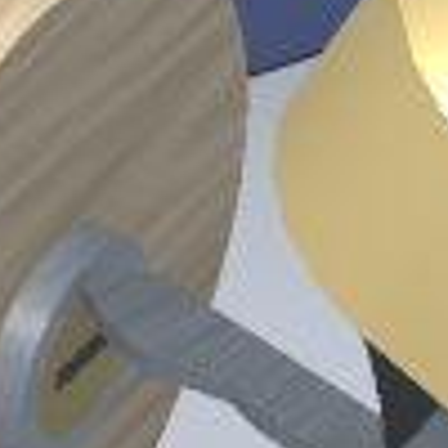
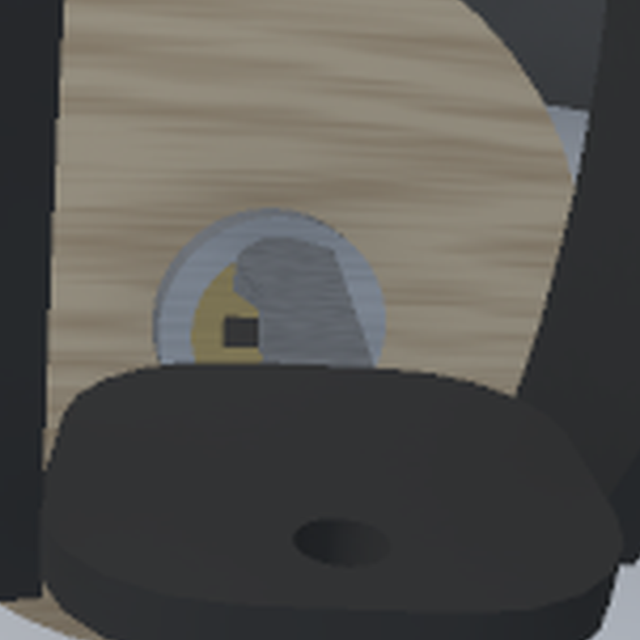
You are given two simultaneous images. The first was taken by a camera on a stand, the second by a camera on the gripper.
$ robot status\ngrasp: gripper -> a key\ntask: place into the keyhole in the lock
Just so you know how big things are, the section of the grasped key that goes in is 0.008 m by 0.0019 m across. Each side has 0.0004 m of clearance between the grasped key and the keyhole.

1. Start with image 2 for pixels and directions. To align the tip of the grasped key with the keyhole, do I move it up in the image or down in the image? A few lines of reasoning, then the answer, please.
Leading end at (279, 249), keyhole at (274, 332)
Gap along the axis ≈ 0.4 mm
Pushed straight in, it lands at (278, 247)
Its miss has a component of 84.5 px up in the image
Scale that way ≈ 11.87 px/mm
Offset = 84.5 / 11.87 = 7.1 mm
Answer: down
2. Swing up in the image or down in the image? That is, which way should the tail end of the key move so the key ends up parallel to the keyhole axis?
up
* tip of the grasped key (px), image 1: (93, 286)
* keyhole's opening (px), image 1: (84, 355)
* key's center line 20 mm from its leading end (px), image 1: (291, 414)
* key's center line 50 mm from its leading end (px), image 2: (336, 560)
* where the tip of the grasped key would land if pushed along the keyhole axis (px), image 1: (89, 284)
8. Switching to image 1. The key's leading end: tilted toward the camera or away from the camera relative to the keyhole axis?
away
